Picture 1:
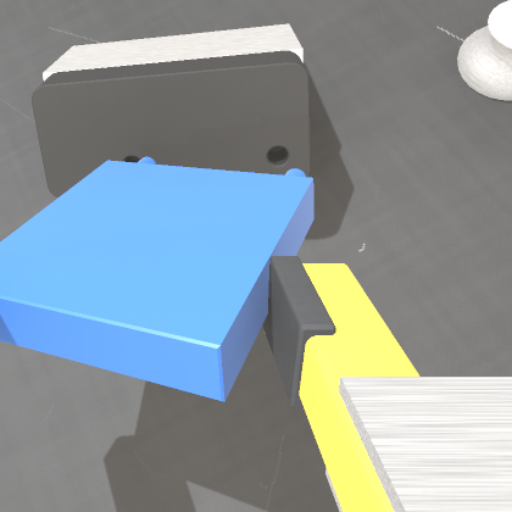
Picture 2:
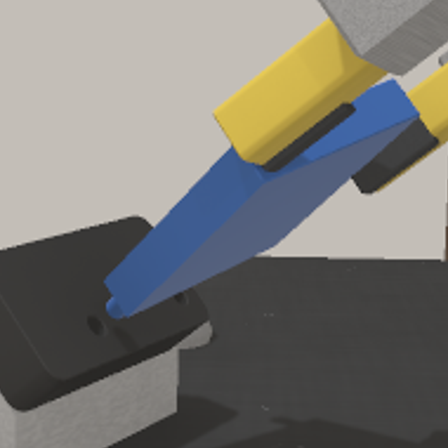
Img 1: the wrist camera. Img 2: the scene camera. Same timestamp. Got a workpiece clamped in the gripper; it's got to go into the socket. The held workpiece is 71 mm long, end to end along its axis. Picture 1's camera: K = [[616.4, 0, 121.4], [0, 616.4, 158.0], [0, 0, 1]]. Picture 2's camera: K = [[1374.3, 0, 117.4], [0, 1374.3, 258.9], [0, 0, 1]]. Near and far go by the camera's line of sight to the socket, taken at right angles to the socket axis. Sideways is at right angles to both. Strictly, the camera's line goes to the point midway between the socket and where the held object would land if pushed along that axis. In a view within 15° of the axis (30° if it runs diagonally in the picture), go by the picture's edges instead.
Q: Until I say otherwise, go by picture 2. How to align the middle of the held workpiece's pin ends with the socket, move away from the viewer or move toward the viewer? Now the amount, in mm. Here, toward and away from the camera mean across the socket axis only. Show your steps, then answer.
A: Picture 2: tip at (172, 282), socket at (140, 309)
Picture 1: tip at (218, 170), socket at (203, 161)
Let g be the gap along the axis, d the offset away from picture 2's camera, and s the offset downward in picture 2
s ≈ -0.2 mm
In picture 2 it looks 10.4 mm out along the axis: 0.85 g + 0.53 d = 10.4
In picture 1 it looks 4.0 mm across the axis (right is positive): 0.94 d + 0.34 s = 4.0
Solving: g = 9.5 mm, d = 4.3 mm
So: toward, 4.3 mm
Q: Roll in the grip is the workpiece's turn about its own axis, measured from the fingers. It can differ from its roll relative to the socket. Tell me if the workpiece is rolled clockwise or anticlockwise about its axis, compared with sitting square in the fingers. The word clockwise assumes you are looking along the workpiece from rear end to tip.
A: anticlockwise
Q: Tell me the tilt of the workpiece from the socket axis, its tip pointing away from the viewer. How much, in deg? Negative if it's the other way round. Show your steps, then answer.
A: If it were straight, the workpiece would be seen about 60° from end-on
It's seen about 41° from end-on
Its rear end leans 60 - 41 = 19° toward the viewer, so its tip points away from the viewer
So: 19
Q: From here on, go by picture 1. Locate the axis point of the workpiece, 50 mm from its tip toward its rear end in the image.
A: (129, 270)
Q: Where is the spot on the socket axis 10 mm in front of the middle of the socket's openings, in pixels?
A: (202, 175)
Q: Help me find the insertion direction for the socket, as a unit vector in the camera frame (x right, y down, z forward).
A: [0.16, -0.37, 0.92]
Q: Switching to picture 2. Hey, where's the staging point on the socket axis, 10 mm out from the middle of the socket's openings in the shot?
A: (167, 288)
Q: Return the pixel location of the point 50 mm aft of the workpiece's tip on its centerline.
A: (279, 179)
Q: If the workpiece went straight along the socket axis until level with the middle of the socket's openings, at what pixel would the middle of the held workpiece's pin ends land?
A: (147, 303)
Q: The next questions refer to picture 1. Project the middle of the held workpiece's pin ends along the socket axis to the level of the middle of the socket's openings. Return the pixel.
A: (218, 157)
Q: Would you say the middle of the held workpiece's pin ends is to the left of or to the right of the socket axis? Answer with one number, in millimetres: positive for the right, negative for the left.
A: 4.1
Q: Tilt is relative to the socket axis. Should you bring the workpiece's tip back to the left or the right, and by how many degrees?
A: The left, 19°
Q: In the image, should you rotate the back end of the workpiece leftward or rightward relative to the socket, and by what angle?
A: Rightward, 19°
